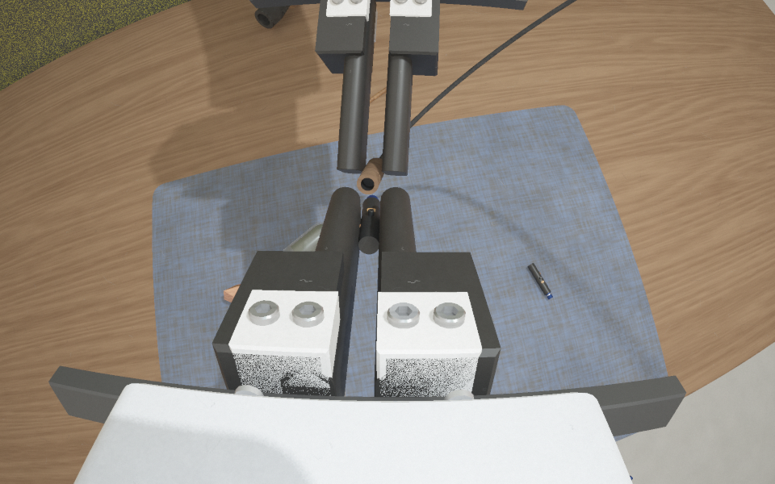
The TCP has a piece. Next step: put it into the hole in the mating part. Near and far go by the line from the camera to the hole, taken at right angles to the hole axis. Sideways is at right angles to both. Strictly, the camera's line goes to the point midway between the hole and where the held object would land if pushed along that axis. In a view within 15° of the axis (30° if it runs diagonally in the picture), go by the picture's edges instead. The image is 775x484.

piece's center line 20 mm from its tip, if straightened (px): (362, 222)
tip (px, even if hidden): (372, 200)
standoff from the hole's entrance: 10 mm
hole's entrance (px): (367, 184)
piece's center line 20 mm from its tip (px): (370, 223)
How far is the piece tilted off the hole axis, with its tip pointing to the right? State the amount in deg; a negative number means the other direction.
-7
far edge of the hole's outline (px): (364, 190)
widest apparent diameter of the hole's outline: 14 px
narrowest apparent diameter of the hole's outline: 13 px
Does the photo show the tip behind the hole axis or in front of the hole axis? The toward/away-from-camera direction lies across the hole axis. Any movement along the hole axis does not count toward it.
behind
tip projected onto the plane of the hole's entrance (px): (376, 191)
